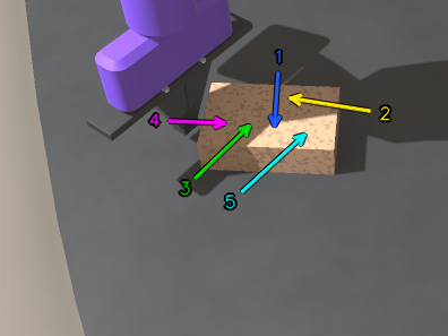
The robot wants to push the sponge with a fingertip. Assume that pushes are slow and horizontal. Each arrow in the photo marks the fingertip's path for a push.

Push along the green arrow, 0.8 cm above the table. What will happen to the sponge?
It slides, and turns clockwise by about 40° (seen from above).
